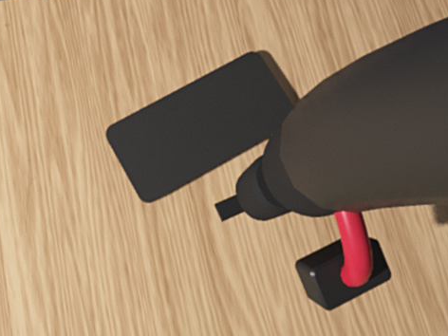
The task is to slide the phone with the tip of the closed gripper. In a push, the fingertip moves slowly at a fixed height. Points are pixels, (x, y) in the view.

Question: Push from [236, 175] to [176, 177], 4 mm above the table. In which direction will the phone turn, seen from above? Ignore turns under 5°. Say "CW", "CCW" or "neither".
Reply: CW

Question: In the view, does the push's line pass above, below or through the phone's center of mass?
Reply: Below it

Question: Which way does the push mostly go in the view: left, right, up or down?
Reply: left
